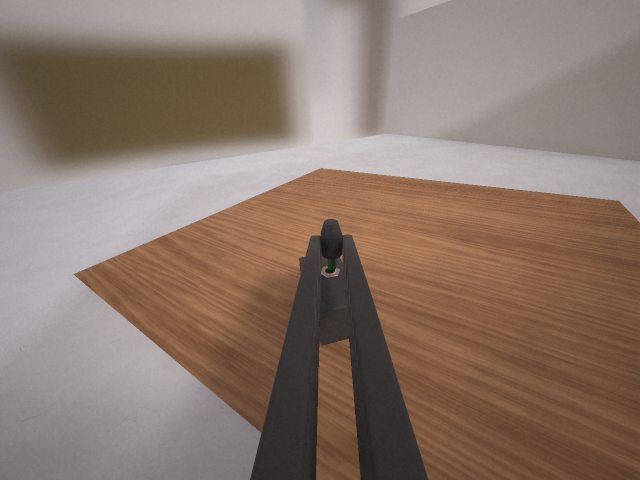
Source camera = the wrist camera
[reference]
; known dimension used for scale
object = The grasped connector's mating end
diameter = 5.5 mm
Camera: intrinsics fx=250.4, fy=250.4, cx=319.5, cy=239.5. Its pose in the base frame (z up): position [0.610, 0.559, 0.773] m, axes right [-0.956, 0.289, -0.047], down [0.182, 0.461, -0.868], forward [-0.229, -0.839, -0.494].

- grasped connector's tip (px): [332, 268]
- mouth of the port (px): [329, 270]
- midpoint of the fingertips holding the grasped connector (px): [331, 239]
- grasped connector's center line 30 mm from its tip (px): [330, 225]
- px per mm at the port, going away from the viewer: 0.9
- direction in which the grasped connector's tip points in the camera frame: [0.05, 0.87, 0.49]
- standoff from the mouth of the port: 3.3 mm
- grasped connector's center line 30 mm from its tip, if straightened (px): [331, 225]
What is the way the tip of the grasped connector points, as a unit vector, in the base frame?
[0.00, 0.01, -1.00]
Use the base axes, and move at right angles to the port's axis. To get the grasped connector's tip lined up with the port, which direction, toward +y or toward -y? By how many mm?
-y, 2.8 mm
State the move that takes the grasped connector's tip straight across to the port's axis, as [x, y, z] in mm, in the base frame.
[0.6, -2.8, 0.0]
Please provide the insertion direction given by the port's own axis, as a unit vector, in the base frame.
[0.00, 0.00, -1.00]
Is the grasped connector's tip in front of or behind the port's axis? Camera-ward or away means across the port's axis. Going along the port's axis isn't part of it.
in front
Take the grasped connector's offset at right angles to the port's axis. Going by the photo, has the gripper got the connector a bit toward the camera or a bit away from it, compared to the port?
A bit toward the camera, 2.5 mm.
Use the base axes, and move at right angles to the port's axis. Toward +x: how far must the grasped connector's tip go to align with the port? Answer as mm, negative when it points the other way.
0.6
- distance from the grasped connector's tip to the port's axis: 2.9 mm
